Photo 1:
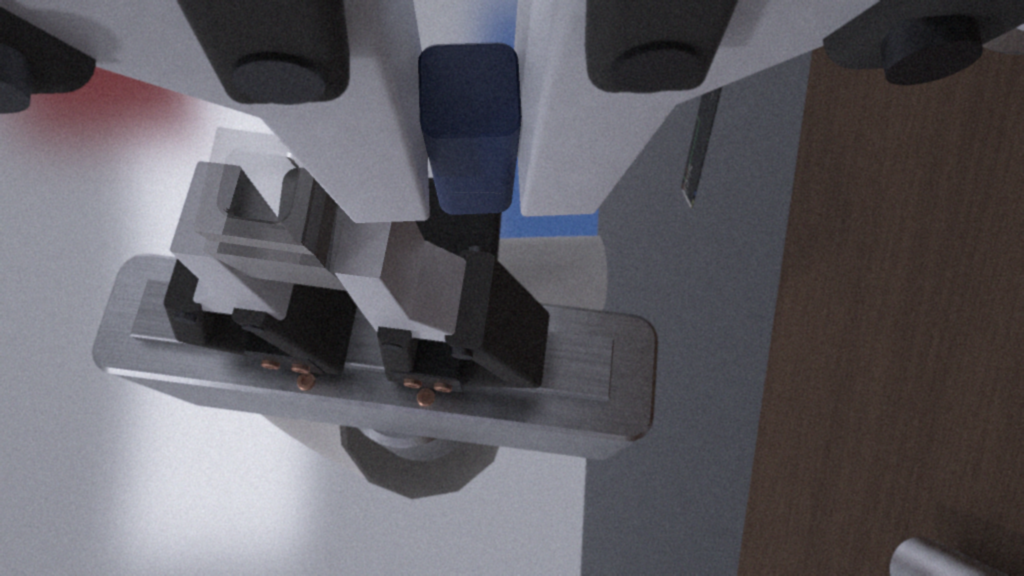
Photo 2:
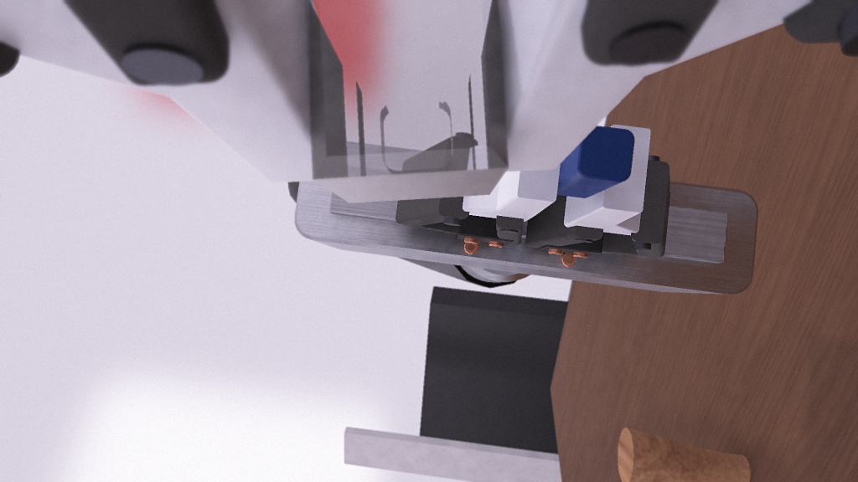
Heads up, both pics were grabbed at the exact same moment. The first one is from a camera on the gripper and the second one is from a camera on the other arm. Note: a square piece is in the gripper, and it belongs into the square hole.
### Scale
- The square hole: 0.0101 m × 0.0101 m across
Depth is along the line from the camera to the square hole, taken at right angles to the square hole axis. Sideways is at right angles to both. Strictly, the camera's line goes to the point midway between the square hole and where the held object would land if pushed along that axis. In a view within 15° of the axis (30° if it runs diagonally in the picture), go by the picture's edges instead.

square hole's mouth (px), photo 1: (258, 184)
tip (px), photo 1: (474, 179)
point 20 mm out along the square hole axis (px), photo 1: (202, 131)
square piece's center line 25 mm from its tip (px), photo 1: (469, 91)
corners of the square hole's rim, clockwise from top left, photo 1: (231, 147), (299, 157), (286, 222), (217, 212)
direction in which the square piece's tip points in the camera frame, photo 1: [-0.03, 0.18, 0.98]
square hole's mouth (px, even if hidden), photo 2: (418, 142)
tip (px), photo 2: (606, 153)
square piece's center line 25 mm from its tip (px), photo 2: (573, 175)
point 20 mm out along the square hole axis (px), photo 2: (422, 164)
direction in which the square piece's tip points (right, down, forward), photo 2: [-0.03, -0.05, -1.00]
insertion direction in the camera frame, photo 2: [-0.03, -0.05, -1.00]
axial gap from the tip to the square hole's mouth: 0.0130 m
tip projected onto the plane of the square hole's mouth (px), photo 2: (631, 136)
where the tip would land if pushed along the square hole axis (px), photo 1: (476, 207)
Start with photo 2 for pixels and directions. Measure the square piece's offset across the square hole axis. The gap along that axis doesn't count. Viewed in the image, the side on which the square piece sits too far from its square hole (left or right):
Right
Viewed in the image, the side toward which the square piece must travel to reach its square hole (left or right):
Left
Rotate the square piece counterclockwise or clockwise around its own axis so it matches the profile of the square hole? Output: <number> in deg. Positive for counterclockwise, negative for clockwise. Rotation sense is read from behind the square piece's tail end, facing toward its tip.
-11
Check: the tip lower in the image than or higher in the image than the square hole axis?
higher
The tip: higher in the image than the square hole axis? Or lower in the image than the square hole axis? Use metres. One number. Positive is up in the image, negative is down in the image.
0.0007
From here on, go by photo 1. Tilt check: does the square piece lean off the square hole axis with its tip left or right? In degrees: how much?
0 deg
